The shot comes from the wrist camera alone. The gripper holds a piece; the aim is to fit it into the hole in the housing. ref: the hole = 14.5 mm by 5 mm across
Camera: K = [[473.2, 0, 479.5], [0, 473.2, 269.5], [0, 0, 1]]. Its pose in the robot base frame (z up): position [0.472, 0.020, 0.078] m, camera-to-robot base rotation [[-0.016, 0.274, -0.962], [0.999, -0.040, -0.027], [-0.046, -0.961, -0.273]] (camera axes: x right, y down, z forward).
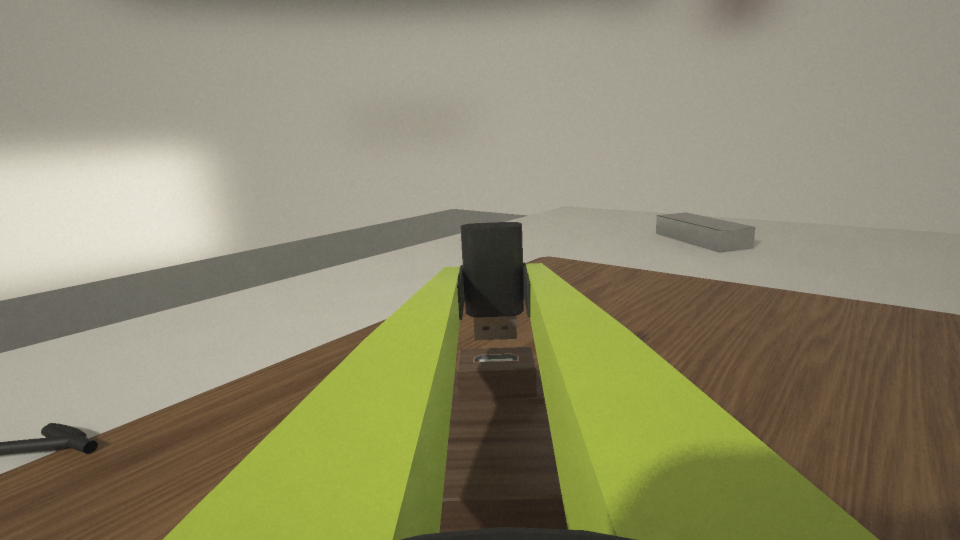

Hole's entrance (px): (496, 357)
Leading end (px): (495, 337)

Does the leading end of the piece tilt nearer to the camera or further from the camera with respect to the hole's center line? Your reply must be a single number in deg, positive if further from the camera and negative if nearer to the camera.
0

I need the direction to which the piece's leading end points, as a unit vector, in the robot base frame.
[0.00, 0.00, -1.00]

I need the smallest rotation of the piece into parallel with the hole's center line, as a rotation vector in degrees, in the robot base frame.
[0, 0, 0]

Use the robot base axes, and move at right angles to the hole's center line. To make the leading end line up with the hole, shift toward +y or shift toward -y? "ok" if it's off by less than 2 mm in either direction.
ok

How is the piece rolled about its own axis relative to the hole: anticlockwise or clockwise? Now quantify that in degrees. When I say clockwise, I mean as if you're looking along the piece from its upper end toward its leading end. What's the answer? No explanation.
0°
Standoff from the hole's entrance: 7.6 mm
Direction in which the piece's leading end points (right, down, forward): [0.05, 0.96, 0.27]
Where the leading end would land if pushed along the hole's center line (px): (496, 357)
